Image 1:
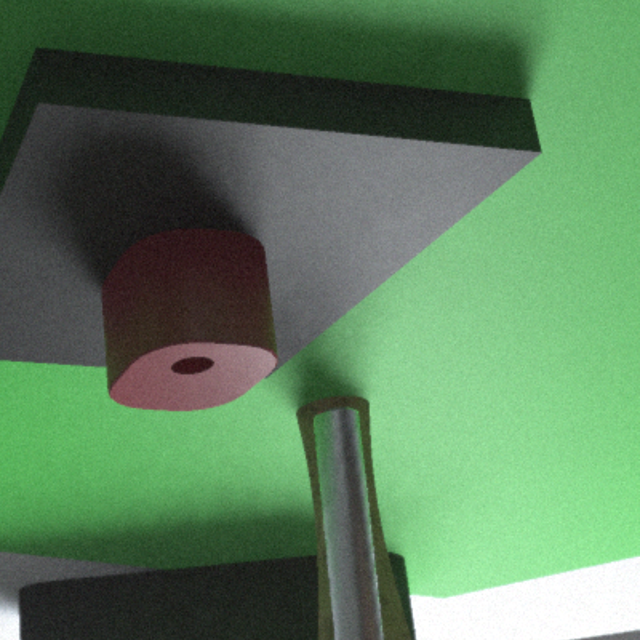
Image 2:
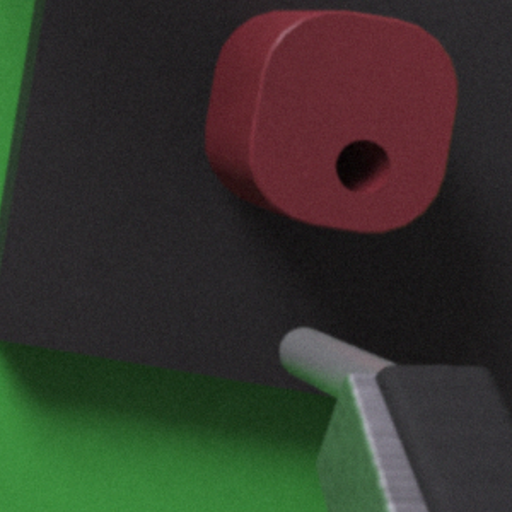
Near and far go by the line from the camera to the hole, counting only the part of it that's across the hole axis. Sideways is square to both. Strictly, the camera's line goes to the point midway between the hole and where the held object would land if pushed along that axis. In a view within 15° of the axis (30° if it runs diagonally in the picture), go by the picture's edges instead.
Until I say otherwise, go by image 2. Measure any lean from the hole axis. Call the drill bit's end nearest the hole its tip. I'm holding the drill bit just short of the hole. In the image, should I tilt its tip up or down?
Up

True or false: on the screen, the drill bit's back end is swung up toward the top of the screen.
True

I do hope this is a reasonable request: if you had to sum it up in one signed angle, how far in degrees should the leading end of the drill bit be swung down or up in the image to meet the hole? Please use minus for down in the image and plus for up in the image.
+3°

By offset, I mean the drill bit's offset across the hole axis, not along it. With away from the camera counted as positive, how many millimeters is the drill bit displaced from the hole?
-3.9 mm

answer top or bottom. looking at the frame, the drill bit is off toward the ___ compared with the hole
bottom

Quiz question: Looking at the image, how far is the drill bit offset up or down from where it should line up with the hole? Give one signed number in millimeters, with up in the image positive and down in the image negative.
-23.8 mm
